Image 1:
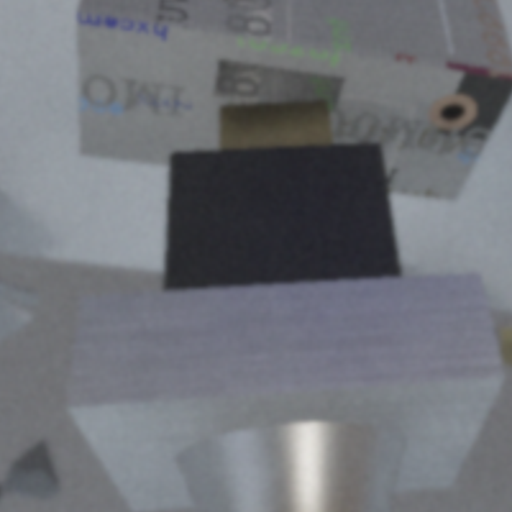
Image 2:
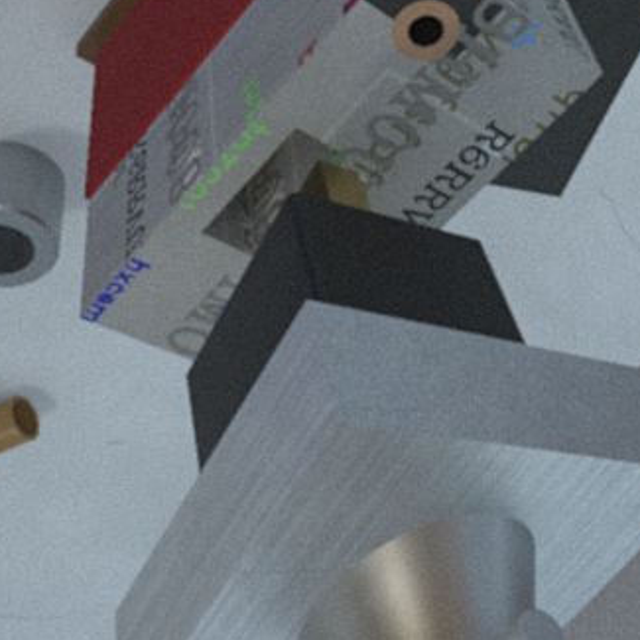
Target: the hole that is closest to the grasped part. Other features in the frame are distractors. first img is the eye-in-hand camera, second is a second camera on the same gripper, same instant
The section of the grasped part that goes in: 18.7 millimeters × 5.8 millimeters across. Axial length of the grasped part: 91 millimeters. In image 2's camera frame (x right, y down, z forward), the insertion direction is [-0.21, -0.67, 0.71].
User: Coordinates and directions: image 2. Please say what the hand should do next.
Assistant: Swing the grasped part's rear end 5 degrees left, pivoting on its tip. Turn it 12 degrees clockwise, as seen from its rear end. Shift the grasped part 0.41 cm left and 0.35 cm closer to the camera. Then push it straight in.
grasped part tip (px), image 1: (274, 113)
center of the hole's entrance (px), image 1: (278, 87)
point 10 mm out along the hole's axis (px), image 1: (278, 129)
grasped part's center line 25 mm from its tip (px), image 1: (280, 233)
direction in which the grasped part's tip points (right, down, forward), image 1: [-0.08, -0.81, 0.59]
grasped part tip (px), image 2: (307, 214)
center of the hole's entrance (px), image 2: (273, 195)
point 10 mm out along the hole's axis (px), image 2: (279, 246)
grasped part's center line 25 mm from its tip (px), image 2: (344, 349)
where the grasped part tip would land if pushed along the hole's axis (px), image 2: (306, 210)
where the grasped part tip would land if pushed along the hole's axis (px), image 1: (274, 109)
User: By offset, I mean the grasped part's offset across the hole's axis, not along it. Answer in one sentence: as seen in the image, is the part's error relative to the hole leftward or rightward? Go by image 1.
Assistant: Its error is leftward.
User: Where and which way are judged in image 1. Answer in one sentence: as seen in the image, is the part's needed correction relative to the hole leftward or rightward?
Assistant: Its needed correction is rightward.
